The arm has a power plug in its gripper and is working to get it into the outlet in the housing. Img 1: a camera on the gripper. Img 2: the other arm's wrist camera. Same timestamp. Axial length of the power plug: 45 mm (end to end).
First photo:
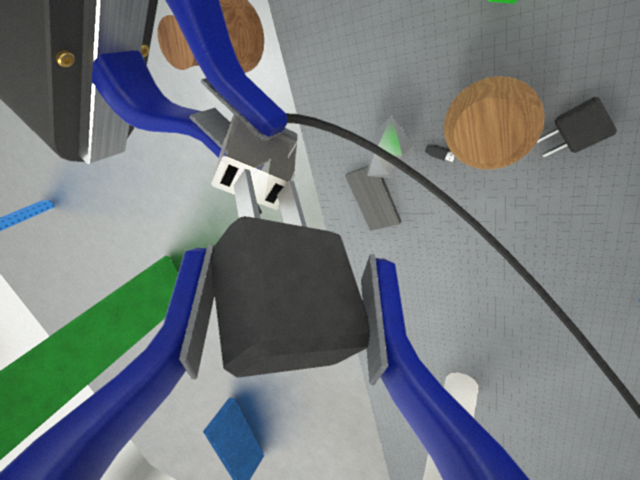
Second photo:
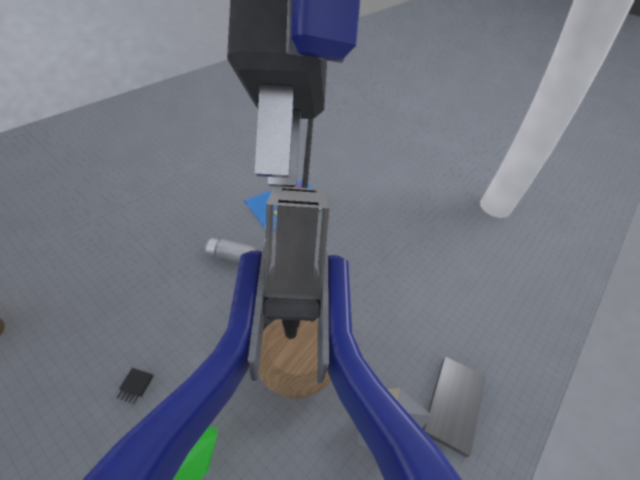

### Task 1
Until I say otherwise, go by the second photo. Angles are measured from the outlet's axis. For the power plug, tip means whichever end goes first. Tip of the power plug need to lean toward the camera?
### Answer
No
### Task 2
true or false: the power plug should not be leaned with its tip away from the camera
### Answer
false
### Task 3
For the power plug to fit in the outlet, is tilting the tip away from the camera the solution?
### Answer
Yes
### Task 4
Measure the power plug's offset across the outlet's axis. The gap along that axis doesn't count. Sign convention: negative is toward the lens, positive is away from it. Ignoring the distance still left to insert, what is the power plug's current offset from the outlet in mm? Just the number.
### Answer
1.9
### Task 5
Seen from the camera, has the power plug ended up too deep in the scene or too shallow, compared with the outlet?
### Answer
Too deep
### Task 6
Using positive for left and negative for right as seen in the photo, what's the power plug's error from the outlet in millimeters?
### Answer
+4.5 mm
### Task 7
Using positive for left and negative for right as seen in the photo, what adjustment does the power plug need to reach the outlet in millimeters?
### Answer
-4.5 mm
